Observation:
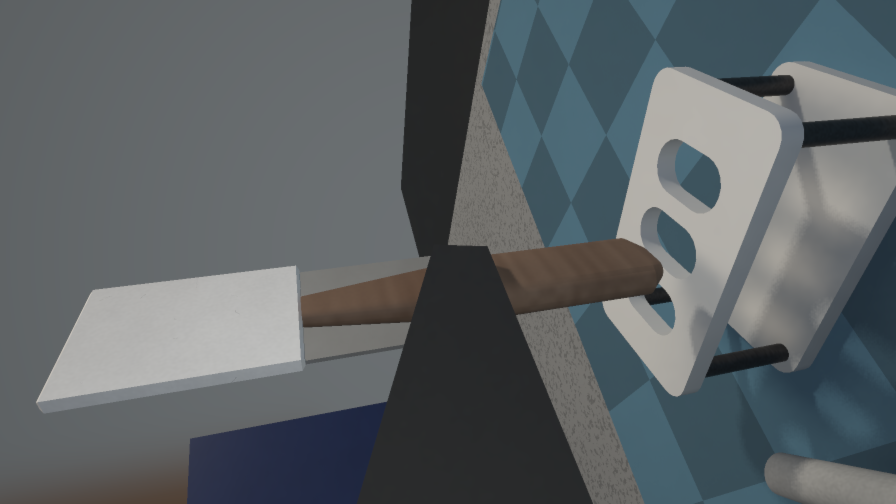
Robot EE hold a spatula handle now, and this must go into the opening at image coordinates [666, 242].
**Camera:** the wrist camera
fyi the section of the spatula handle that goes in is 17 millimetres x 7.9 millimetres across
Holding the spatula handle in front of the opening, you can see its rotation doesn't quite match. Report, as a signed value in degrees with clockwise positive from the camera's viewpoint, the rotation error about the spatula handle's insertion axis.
-2.1 degrees
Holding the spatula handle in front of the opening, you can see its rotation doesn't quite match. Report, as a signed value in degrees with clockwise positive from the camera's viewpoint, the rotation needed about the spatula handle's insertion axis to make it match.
+2.1 degrees
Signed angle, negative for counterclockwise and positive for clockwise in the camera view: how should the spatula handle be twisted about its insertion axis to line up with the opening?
2.1°
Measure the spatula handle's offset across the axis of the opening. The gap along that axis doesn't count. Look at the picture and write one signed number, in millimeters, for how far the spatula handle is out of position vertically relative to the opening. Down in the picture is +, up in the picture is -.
+4.4 mm
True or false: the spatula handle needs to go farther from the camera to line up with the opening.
True
